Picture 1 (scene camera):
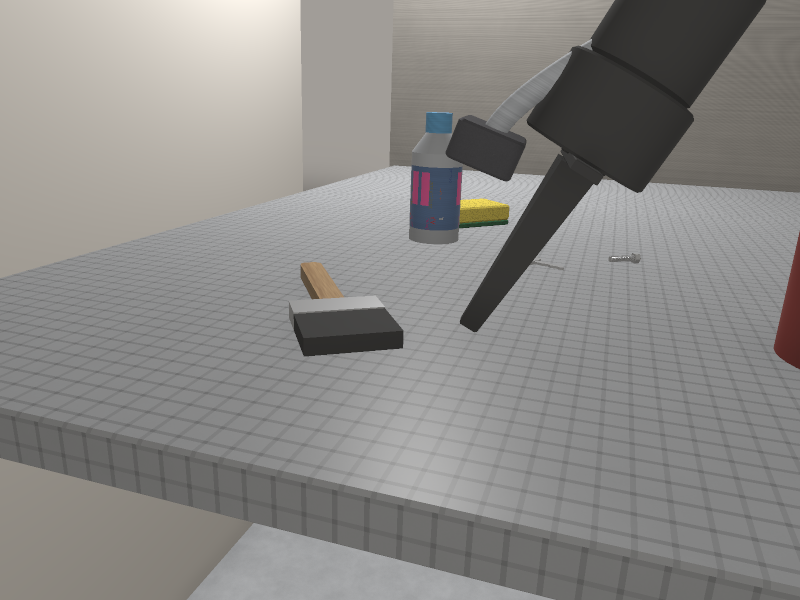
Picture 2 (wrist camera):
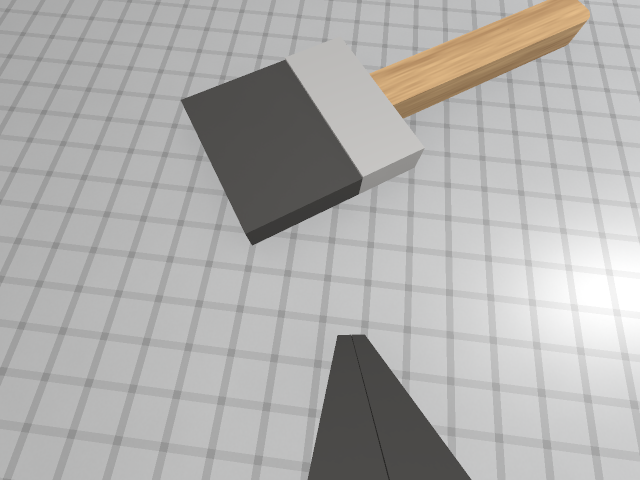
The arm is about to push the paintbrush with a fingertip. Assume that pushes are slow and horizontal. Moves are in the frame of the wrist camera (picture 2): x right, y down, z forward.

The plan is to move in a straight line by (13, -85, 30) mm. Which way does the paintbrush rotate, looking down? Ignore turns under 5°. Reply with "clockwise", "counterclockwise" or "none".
none
